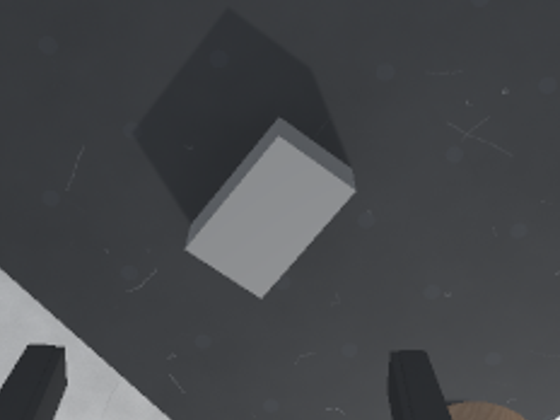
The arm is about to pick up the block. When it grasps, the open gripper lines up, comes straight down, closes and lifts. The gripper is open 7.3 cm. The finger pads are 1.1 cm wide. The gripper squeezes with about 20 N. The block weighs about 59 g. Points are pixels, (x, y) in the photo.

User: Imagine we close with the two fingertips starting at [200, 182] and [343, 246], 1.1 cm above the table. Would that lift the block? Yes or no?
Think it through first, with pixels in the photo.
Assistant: Way in: clear.
The fingers overlap it by 1.2 cm from their tips.
Width at the pads: 4.4 cm
Once gripped, the pads press on it about 10° from head-on.
Weight: about 59 g
Center of mass: [270, 208], 0.3 cm horizontally from the middle of where it's gripped
The pads can hold that.
Answer: Yes
